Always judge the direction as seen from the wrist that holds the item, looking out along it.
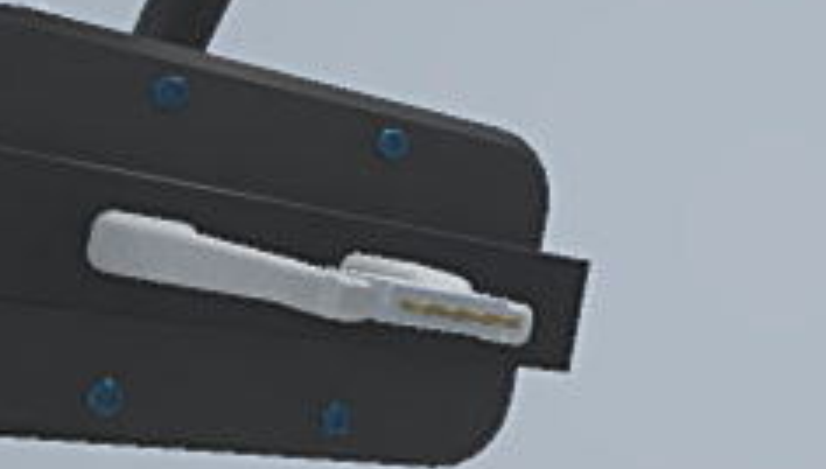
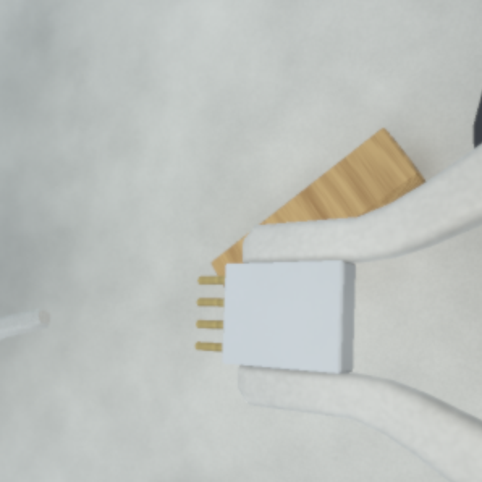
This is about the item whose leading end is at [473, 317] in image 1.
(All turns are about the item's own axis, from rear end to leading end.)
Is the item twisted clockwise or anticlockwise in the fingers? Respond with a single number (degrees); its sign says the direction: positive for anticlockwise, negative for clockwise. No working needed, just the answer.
0
